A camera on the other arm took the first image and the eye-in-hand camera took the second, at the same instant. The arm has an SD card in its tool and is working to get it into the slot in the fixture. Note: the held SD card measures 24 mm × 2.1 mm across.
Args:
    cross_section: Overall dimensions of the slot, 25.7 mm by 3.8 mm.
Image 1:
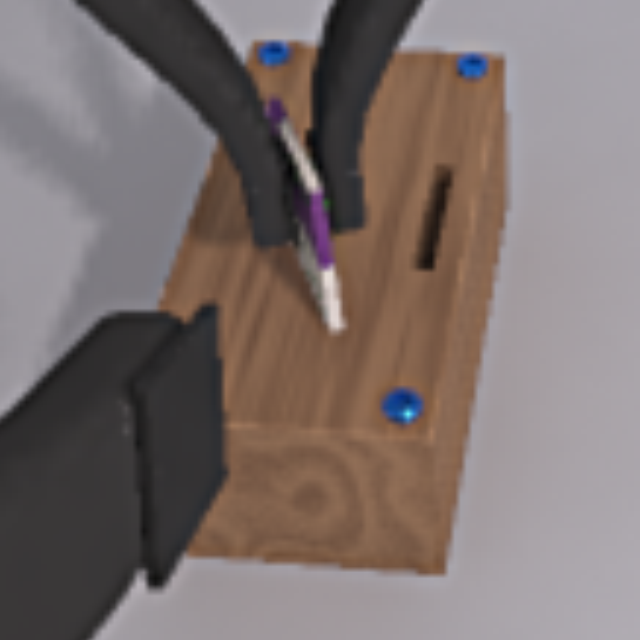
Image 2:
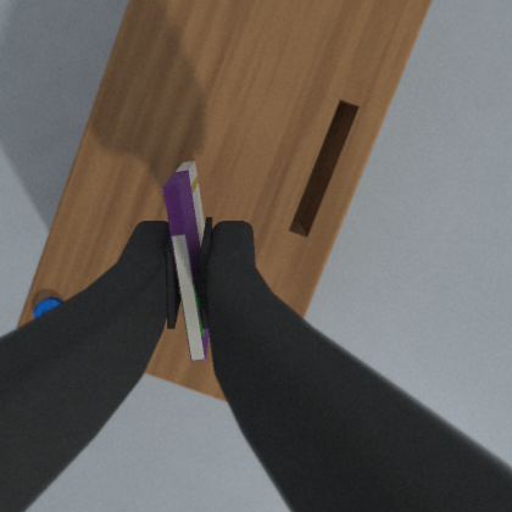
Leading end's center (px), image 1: (315, 282)
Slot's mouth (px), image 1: (434, 215)
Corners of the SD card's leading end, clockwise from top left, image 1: (289, 237), (301, 234), (343, 329), (331, 333)
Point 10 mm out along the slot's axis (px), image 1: (430, 175)
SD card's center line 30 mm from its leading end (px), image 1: (294, 152)
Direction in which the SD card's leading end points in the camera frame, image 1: [-0.01, 0.72, 0.69]
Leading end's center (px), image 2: (199, 226)
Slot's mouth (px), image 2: (323, 169)
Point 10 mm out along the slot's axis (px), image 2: (331, 176)
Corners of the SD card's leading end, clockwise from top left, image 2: (183, 162), (194, 160), (214, 288), (203, 290)
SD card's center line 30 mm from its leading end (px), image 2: (185, 270)
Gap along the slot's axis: 0 mm
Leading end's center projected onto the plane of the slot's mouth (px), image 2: (199, 225)
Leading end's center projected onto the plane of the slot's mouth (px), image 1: (316, 283)
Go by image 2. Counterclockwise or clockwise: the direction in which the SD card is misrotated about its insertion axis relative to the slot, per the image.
counterclockwise
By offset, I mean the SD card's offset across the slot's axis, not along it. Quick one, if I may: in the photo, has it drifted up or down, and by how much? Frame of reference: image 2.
Down, 10 mm
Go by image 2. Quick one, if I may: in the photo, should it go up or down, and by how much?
Up, 10 mm
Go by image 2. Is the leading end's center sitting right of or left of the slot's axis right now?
Left
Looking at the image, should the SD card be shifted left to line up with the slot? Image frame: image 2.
No
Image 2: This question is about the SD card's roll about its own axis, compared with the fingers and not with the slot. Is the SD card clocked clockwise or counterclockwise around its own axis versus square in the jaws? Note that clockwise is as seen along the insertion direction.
Counterclockwise
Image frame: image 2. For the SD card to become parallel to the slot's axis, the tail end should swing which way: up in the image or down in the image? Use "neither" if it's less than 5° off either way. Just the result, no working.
neither
